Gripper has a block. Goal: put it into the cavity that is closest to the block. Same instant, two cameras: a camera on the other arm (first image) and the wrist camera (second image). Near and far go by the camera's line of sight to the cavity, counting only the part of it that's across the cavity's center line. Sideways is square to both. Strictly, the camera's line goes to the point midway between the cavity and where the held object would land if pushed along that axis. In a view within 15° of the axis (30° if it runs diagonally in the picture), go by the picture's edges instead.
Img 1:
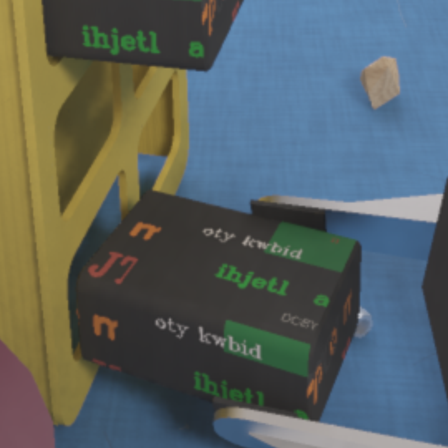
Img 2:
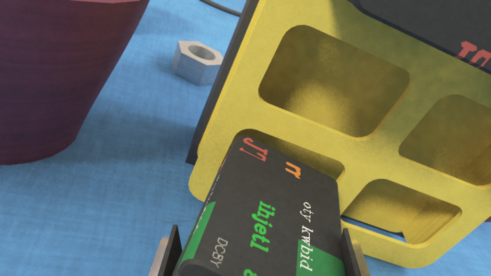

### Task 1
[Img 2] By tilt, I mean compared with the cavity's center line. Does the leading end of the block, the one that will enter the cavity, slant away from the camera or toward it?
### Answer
away
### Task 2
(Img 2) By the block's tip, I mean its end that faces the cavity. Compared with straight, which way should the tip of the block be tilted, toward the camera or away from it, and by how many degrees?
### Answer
Toward the camera, 5°
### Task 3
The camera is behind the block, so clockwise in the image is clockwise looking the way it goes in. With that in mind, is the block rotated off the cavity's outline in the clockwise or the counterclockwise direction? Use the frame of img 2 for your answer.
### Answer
It's rotated off in the clockwise direction.
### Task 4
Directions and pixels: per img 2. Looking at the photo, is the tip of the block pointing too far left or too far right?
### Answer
It's pointing too far right.
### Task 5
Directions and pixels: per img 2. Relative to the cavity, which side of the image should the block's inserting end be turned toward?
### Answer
Left
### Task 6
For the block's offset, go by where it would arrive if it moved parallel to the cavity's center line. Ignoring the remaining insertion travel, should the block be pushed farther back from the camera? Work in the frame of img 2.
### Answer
Yes.
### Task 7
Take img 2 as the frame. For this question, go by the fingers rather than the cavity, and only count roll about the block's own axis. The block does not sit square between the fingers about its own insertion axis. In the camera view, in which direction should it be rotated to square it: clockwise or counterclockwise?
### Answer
Counterclockwise
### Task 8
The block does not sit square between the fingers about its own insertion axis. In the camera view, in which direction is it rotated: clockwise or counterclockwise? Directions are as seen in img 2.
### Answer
Clockwise
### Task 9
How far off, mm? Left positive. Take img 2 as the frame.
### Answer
2.1 mm
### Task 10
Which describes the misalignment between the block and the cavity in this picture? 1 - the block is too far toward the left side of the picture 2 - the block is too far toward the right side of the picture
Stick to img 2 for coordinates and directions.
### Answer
1
